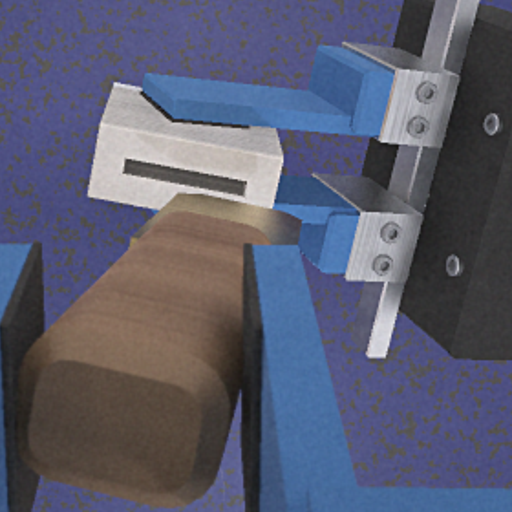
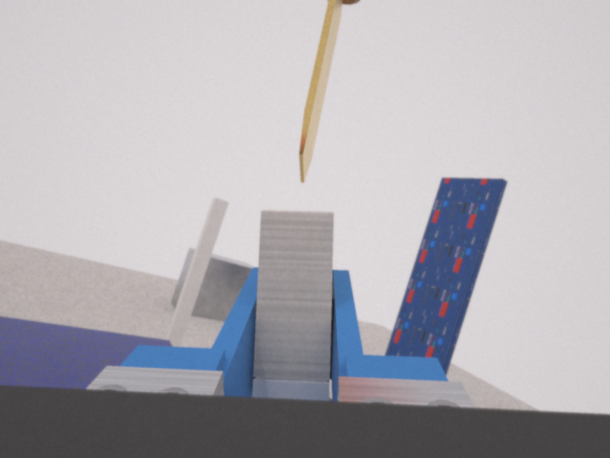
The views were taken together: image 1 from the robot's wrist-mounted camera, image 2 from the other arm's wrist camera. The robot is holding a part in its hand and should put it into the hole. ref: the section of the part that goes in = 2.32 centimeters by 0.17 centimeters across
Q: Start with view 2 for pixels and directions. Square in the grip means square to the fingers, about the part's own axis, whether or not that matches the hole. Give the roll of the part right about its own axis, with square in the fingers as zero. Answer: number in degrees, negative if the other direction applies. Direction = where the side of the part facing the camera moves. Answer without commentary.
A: -11

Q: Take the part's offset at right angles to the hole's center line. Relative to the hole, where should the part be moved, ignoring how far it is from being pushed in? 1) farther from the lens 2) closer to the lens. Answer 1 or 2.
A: 1

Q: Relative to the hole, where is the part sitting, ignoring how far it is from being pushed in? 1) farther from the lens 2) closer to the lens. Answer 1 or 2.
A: 2

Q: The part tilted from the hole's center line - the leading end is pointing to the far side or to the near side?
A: Near side

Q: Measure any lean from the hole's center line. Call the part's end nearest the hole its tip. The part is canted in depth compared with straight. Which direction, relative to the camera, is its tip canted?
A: Toward the camera
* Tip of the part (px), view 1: (242, 204)
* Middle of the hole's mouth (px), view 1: (184, 178)
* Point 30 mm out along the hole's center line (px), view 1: (182, 229)
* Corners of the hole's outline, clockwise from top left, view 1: (125, 158), (247, 182), (243, 197), (122, 174)
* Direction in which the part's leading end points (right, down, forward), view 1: [0.15, -0.07, 0.99]
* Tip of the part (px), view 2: (301, 169)
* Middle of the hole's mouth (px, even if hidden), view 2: (301, 221)
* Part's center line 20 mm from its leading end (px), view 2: (317, 96)
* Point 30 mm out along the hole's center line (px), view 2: (305, 111)
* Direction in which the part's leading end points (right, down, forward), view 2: [-0.19, 0.95, -0.25]
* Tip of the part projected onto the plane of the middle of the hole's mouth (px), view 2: (300, 215)
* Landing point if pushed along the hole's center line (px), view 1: (240, 187)

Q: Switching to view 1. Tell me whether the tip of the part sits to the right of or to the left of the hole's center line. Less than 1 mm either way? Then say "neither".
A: Right

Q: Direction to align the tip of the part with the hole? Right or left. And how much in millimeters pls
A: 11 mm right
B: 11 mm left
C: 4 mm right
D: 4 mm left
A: B

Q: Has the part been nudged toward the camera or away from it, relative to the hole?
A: Away from it

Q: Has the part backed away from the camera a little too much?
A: Yes
